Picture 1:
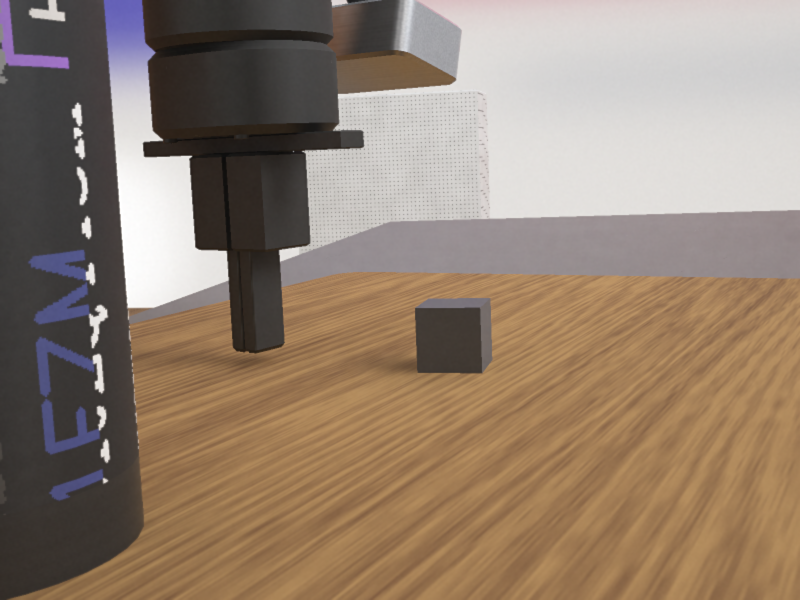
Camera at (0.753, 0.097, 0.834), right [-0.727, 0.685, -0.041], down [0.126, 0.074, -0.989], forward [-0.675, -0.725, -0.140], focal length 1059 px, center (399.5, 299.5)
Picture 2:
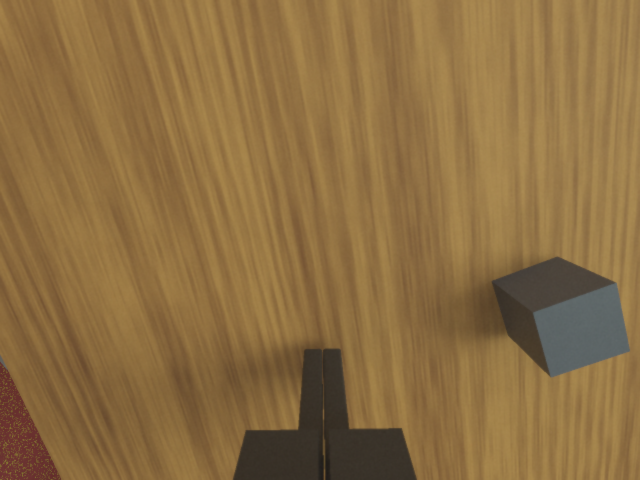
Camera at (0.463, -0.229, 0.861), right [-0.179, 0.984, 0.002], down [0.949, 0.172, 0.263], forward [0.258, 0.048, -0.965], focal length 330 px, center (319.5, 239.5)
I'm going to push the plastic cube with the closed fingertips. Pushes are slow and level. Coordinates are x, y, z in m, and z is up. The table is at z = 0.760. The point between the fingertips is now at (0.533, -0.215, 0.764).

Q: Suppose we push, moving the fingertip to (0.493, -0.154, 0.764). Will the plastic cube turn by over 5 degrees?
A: Yes
